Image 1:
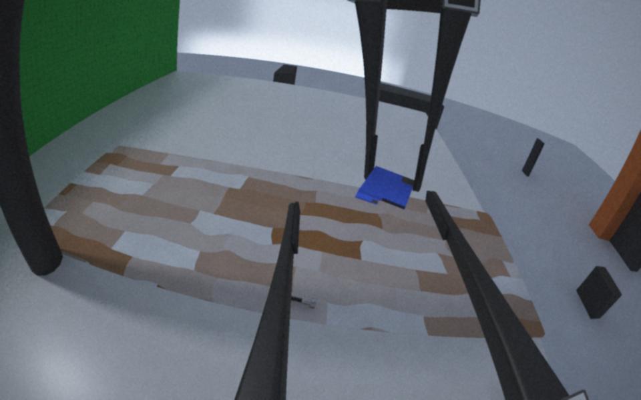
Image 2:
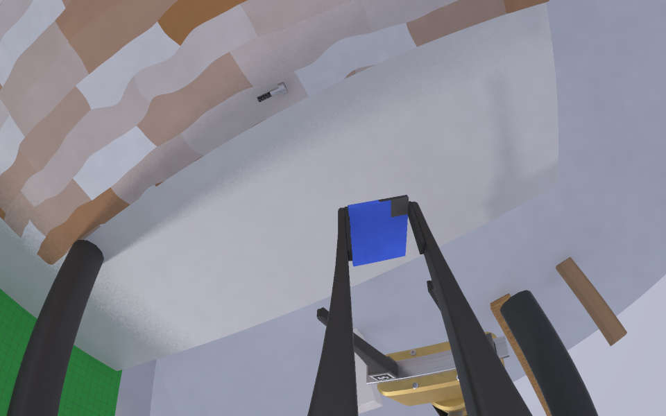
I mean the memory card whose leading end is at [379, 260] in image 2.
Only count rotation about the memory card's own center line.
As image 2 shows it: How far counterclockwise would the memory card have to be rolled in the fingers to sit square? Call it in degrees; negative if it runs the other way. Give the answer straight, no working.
-9
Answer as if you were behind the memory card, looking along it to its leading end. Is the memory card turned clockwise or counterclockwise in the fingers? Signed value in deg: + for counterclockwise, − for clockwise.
9
